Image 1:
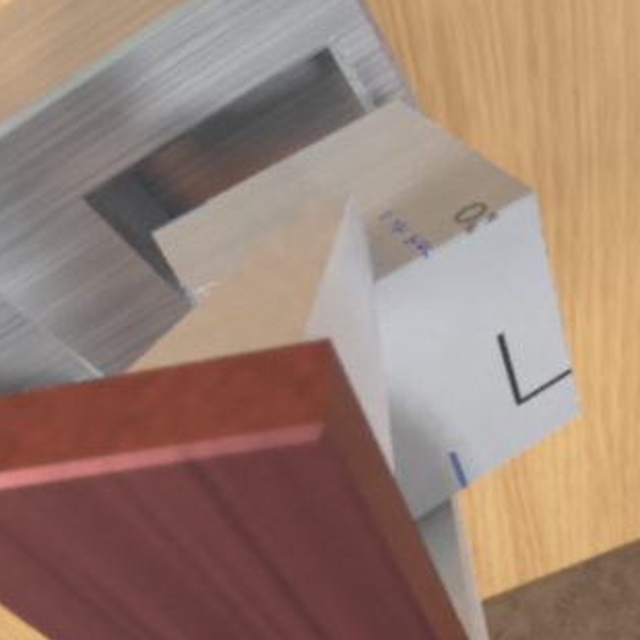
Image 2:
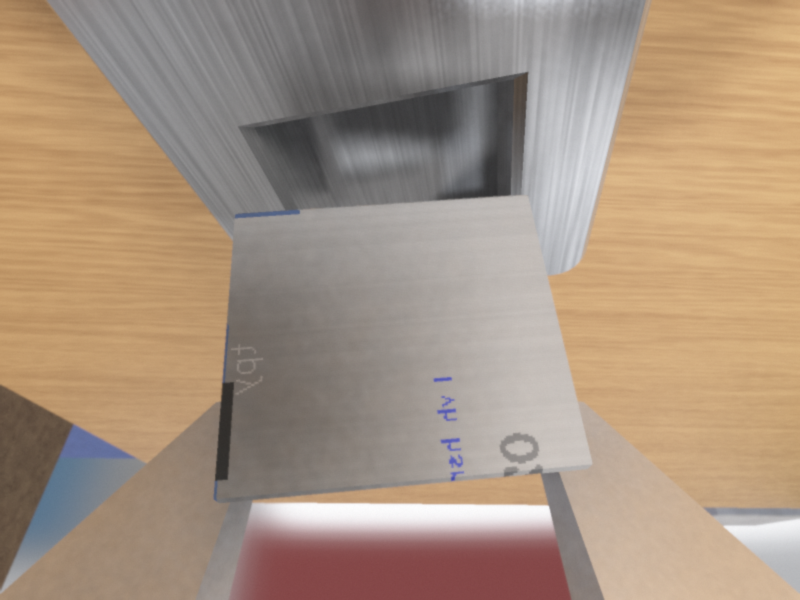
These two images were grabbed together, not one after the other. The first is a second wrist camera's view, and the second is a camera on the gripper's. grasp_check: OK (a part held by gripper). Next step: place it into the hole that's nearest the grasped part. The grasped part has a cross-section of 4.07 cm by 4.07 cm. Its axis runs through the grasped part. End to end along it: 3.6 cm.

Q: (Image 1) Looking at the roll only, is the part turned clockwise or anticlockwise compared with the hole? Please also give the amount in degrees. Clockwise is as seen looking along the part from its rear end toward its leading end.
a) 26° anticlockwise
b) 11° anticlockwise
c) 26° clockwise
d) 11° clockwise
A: d
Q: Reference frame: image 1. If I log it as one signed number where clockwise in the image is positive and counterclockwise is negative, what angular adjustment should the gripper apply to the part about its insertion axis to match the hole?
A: -11°
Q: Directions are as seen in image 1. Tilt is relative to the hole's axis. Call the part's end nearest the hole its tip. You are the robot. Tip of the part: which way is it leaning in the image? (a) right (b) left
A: b
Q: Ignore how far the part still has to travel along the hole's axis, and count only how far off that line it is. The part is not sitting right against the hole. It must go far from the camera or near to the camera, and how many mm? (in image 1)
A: Near to the camera, by 2.9 mm.
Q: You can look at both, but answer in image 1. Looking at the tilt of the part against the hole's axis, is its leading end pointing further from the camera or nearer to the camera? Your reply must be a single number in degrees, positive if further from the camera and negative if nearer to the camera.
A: 5
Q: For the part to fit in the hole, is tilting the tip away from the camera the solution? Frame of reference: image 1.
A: No
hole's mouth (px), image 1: [283, 219]
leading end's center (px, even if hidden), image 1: [323, 268]
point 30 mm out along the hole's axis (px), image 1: [326, 336]
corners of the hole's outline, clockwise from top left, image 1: [97, 198], [330, 51], [439, 236], [246, 351]
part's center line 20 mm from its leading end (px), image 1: [378, 331]
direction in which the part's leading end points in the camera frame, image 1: [-0.45, -0.52, 0.73]
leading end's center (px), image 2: [386, 267]
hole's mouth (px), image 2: [402, 208]
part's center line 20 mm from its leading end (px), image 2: [395, 375]
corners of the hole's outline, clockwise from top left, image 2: [252, 133], [515, 85], [509, 262], [334, 283]
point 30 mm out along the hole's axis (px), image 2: [403, 346]
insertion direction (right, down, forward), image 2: [0.00, -0.83, 0.56]
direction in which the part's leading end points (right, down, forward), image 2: [-0.08, -0.92, 0.38]
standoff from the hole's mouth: 12.2 mm
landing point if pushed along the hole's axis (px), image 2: [387, 220]
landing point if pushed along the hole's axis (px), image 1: [306, 225]
